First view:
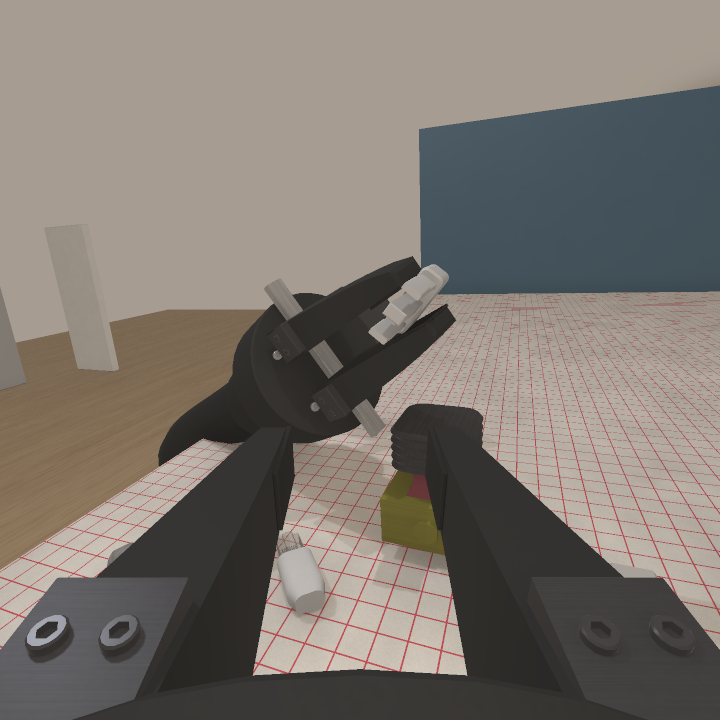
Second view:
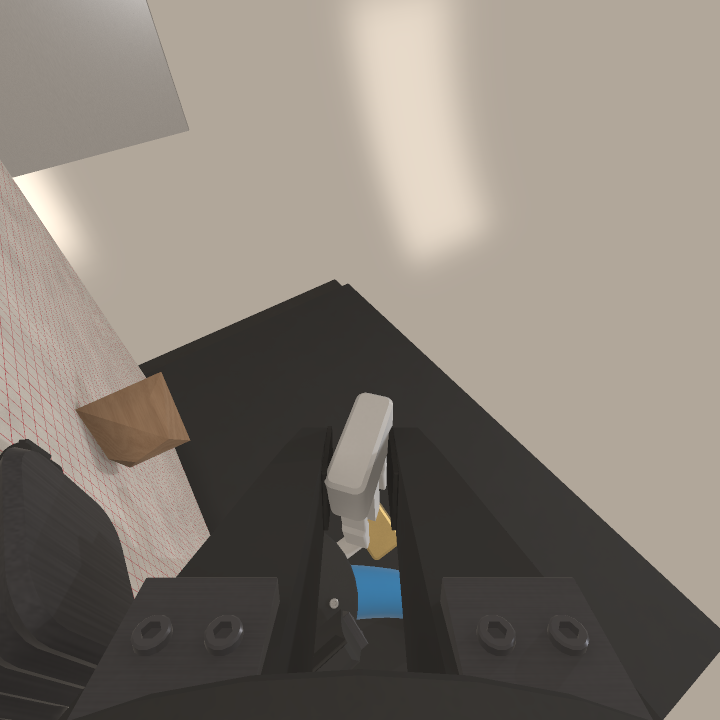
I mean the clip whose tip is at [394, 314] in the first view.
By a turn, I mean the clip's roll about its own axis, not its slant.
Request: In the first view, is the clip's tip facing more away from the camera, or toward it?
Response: Toward

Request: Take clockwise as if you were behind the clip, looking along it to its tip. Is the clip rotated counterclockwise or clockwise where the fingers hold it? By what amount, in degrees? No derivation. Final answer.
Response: Clockwise, 18°

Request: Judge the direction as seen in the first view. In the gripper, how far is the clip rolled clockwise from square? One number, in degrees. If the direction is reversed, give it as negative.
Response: -18

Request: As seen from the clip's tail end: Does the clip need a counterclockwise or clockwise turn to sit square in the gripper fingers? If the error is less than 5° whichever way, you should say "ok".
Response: Counterclockwise

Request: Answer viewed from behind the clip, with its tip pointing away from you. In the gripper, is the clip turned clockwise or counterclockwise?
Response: Clockwise
